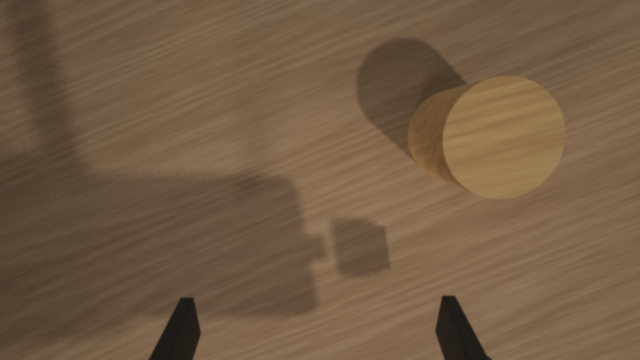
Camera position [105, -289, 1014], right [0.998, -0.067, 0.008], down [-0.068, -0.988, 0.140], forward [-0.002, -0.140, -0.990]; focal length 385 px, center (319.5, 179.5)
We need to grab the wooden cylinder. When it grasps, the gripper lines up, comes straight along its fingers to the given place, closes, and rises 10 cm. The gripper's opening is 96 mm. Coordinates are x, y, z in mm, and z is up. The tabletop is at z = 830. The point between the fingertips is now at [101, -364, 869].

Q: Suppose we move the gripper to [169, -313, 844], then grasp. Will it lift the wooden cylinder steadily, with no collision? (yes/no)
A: yes

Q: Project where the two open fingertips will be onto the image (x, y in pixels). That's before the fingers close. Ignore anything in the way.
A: [354, 168] and [569, 167]

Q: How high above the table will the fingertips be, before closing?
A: 14 mm

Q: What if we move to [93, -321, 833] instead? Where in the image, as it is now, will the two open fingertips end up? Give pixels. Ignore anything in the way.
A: [193, 194] and [395, 192]

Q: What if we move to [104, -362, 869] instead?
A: [205, 310] and [446, 308]

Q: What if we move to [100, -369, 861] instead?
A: [202, 317] and [430, 315]

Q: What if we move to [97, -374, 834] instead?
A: [213, 301] and [408, 299]

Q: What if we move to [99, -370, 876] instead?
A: [189, 338] and [439, 336]
